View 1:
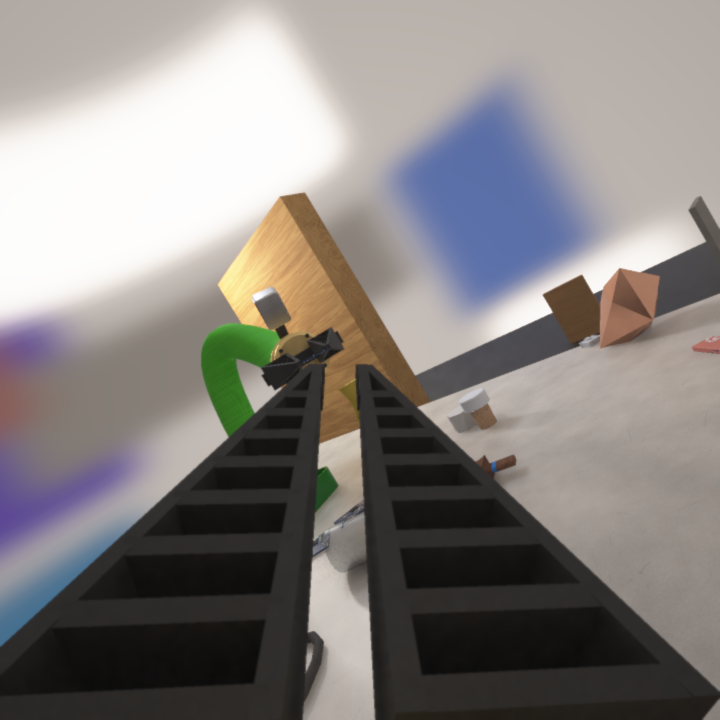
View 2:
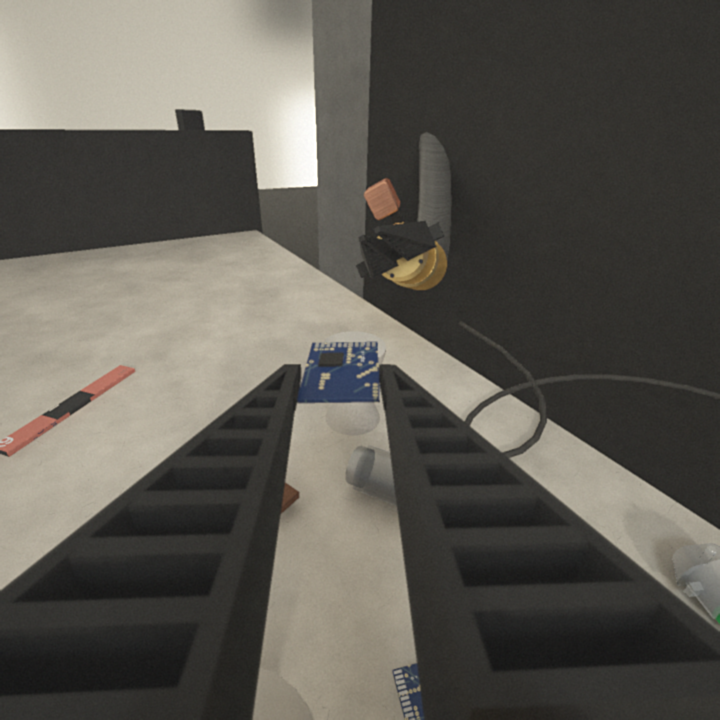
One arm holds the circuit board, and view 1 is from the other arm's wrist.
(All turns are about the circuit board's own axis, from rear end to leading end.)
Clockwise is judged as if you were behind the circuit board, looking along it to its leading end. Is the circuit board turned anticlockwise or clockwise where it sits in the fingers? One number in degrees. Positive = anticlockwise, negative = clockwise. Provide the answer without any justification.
3
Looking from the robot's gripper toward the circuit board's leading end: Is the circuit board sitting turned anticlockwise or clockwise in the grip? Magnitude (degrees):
anticlockwise, 3 deg
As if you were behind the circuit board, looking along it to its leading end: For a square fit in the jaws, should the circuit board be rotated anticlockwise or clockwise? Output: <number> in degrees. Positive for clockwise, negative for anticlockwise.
3
